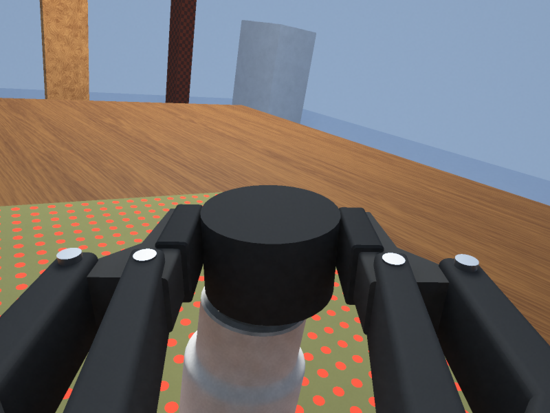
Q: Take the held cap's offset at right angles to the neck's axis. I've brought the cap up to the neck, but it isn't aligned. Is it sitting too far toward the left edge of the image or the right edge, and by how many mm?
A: The right edge, 3 mm
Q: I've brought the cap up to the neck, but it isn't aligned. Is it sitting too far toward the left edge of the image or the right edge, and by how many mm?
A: The right edge, 3 mm
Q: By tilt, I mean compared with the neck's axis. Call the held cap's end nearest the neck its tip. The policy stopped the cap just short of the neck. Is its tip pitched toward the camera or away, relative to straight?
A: Its tip is pitched away from the camera.
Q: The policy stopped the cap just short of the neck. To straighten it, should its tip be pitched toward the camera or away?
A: Its tip should be pitched toward the camera.
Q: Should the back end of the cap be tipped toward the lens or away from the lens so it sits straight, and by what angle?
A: Away from the lens, 2.5°
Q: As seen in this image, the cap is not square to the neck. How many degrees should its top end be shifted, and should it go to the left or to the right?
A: 7.6 degrees, to the right
